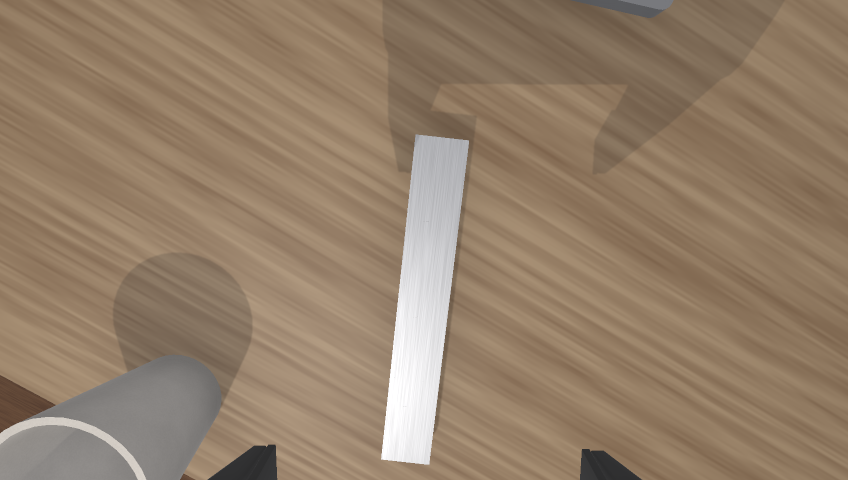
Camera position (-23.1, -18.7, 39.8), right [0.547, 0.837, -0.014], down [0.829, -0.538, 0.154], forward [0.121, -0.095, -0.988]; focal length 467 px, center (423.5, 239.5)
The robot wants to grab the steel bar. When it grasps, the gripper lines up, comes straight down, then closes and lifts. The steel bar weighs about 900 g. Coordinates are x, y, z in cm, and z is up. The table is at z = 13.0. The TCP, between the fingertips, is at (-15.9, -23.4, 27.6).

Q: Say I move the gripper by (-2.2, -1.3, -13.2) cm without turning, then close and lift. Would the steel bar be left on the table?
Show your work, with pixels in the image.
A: Open fingertips: (311, 301) and (464, 303)
Their height above the table: 1.5 cm
Way in: clear.
The fingers overlap it by 0.8 cm from their tips.
Width at the pads: 2.7 cm
Once gripped, the pads press on it head-on.
Weight: about 900 g
Center of mass: (423, 302), 0.1 cm horizontally from the middle of where it's gripped
The pads can hold that.
Answer: No.

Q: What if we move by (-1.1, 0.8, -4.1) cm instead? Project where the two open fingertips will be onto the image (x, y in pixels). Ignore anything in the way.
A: (313, 364) and (549, 366)

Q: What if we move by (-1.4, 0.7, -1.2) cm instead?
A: (280, 397) and (562, 400)

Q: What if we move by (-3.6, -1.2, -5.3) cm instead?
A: (241, 326) and (461, 328)

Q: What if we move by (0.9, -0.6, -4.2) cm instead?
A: (315, 424) and (543, 427)
